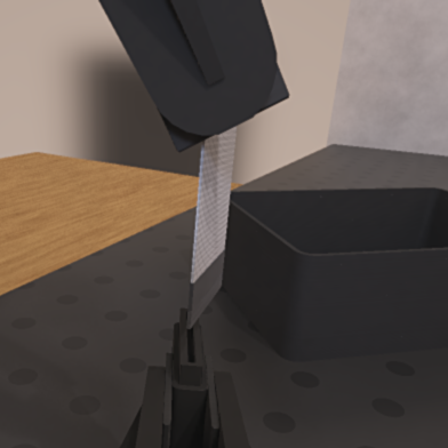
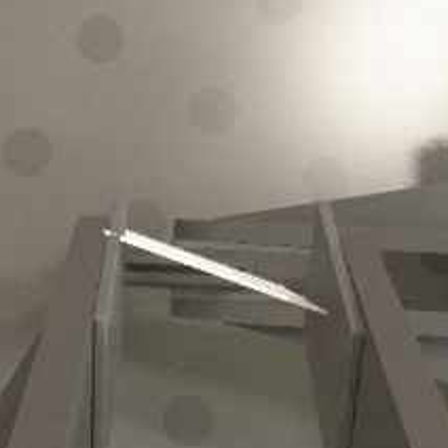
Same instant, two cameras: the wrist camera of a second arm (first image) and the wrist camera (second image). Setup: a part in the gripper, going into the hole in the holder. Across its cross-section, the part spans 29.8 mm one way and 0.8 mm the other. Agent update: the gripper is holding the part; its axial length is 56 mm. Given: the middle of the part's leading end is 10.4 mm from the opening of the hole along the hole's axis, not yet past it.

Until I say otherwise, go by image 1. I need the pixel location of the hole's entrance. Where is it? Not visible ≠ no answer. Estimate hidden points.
(190, 333)
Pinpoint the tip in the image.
(205, 305)
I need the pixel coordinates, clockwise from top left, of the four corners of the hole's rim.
(186, 310), (191, 310), (195, 362), (188, 361)
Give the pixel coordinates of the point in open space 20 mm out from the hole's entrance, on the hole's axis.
(196, 257)
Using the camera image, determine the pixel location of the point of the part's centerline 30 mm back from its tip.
(217, 174)
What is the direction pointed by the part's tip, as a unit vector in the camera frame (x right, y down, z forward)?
[-0.05, 0.95, 0.31]
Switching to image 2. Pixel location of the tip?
(201, 258)
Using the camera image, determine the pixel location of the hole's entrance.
(166, 269)
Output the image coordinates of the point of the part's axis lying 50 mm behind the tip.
(214, 270)
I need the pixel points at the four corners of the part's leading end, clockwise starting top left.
(128, 229), (276, 283), (275, 287), (127, 233)
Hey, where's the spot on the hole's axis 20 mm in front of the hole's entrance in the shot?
(165, 274)
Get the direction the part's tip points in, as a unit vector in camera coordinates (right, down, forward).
[0.02, 0.18, 0.98]
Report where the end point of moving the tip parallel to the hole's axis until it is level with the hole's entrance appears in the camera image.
(199, 256)
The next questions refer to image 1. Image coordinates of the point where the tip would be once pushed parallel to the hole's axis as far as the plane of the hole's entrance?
(202, 345)
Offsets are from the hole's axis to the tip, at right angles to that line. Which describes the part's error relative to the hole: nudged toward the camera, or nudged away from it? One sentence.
It's nudged toward the camera.
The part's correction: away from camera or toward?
Away from the camera.
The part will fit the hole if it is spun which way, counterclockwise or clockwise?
counterclockwise
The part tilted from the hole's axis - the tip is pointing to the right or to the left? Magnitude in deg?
0°
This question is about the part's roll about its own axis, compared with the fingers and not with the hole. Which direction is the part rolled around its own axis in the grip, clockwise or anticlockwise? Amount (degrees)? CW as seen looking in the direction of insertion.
clockwise, 17°
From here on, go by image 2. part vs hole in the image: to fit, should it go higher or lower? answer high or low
low
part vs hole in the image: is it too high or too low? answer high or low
high
